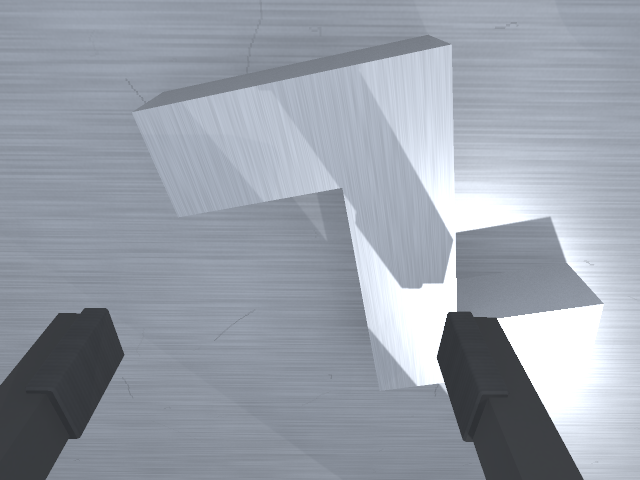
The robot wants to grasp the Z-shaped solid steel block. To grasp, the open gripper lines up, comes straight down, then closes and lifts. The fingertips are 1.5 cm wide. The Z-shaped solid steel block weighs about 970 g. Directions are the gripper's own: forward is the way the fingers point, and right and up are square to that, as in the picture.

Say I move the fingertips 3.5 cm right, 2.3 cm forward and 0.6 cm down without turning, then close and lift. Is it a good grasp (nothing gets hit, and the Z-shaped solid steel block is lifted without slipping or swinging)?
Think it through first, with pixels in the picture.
Open fingertips: (257, 294) and (524, 297)
Their height above the table: 1.4 cm
Way in: a finger hits the Z-shaped solid steel block at (529, 332).
Answer: No
